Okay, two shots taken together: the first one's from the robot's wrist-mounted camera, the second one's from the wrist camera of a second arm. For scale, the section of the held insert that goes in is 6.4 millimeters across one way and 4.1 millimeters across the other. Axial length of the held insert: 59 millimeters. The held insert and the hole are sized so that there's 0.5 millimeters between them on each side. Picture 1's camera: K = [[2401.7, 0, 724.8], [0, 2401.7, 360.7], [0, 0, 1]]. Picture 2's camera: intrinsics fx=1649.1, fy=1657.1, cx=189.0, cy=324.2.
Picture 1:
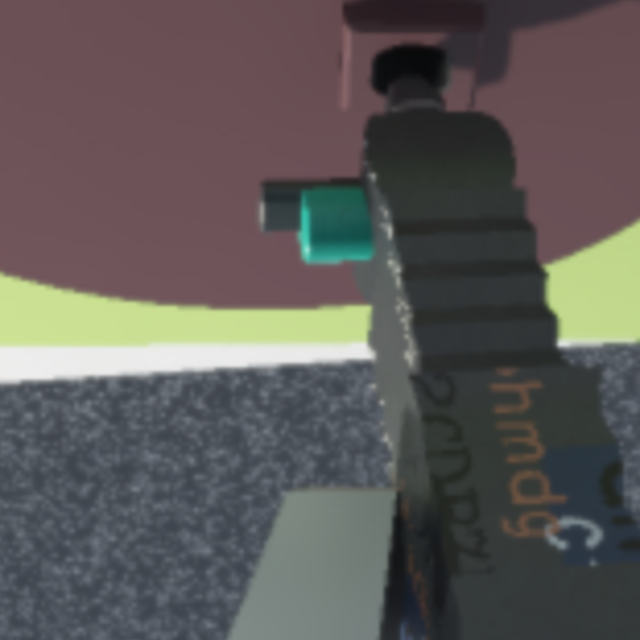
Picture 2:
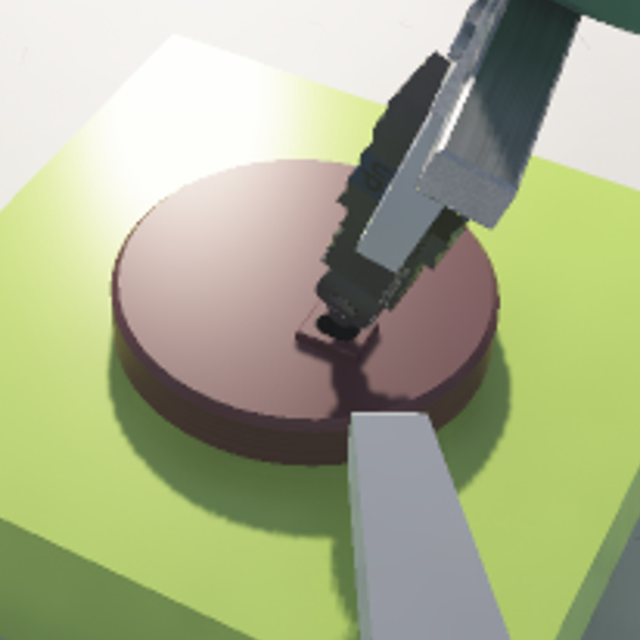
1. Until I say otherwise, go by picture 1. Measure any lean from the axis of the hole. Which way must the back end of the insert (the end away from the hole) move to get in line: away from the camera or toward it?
Away from the camera
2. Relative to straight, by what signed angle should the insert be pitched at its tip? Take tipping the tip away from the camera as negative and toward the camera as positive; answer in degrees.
+18.0°
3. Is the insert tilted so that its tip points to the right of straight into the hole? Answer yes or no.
no
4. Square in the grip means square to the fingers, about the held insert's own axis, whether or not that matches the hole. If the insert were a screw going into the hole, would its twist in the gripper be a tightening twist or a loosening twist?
It would be a tightening twist of 10.9 degrees.
